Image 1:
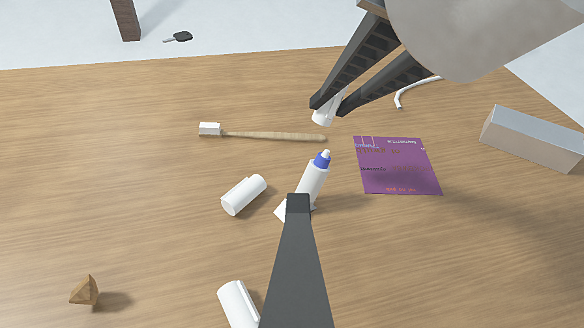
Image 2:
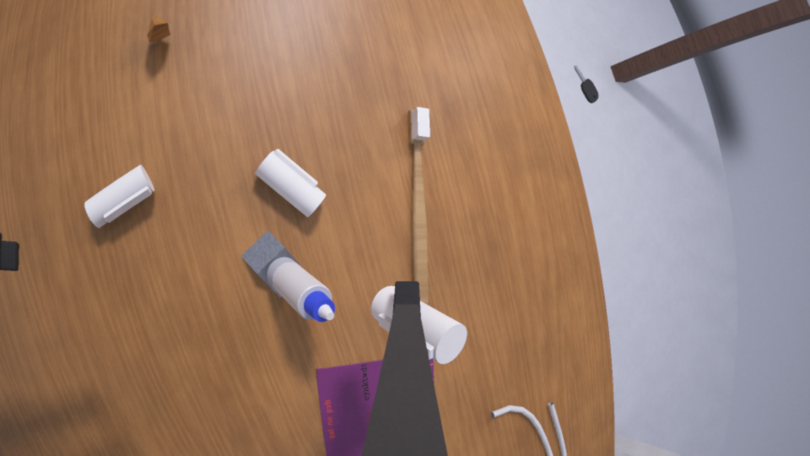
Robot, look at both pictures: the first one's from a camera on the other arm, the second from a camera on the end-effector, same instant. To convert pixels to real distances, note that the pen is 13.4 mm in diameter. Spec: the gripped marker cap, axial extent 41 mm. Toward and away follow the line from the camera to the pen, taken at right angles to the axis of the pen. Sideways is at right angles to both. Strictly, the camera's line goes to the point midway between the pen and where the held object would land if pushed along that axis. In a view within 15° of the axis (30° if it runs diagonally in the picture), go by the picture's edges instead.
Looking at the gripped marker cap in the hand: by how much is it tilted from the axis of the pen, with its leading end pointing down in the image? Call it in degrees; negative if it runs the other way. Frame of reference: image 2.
0

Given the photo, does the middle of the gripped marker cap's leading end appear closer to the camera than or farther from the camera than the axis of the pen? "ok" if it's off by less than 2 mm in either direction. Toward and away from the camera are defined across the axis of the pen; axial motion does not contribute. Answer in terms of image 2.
farther

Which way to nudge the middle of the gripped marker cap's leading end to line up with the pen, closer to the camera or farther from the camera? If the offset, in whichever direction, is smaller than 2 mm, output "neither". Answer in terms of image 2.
closer
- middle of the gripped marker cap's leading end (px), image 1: x=320, y=121
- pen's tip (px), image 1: x=327, y=150
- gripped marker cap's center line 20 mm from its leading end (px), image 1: x=330, y=101
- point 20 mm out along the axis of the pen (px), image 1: x=337, y=129
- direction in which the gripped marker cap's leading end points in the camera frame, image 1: [-0.37, 0.82, 0.44]
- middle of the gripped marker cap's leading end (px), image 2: x=386, y=303
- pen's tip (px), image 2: x=330, y=316
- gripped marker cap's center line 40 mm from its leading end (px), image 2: x=449, y=342
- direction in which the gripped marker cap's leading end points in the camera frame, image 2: [-0.65, -0.25, 0.72]
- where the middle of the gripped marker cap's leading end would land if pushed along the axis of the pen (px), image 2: x=368, y=291
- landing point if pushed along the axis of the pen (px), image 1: x=314, y=136
